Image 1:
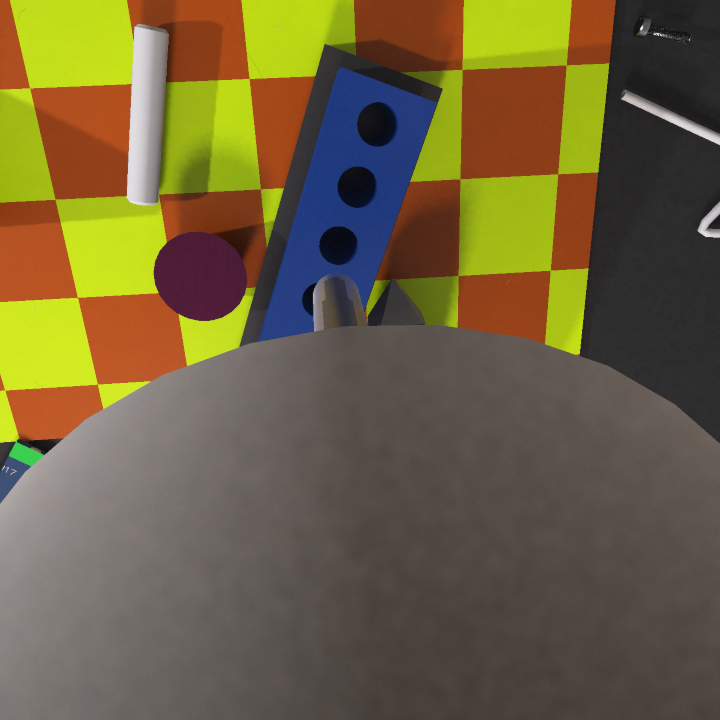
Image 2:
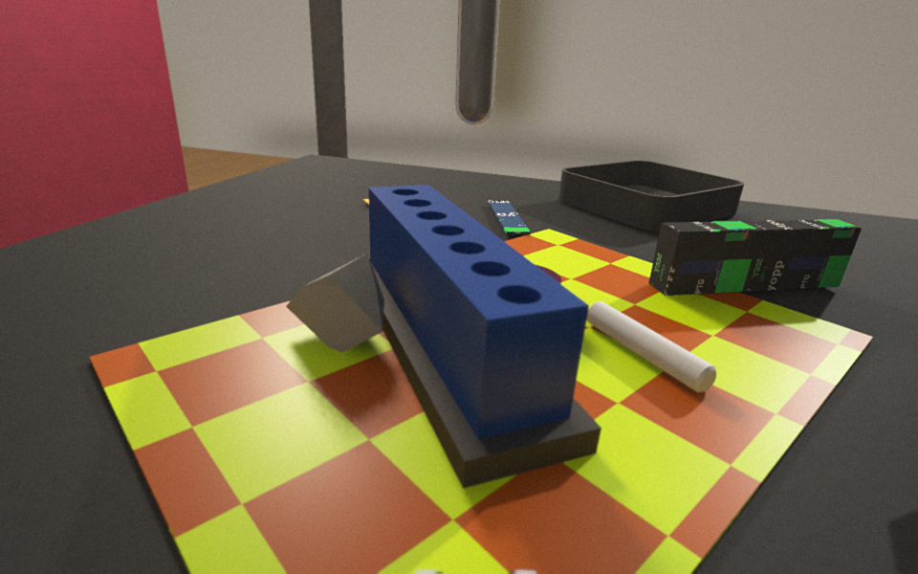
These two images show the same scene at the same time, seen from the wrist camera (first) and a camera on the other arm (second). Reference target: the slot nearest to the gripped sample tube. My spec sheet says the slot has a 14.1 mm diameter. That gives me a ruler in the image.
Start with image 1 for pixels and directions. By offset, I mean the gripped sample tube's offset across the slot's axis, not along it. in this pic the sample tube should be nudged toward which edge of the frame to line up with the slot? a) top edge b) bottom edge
a
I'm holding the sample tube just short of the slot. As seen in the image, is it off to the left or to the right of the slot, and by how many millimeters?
To the left, 2.3 mm
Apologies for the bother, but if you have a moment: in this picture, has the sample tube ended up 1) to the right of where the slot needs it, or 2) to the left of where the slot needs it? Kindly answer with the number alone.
2
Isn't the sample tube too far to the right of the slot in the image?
No
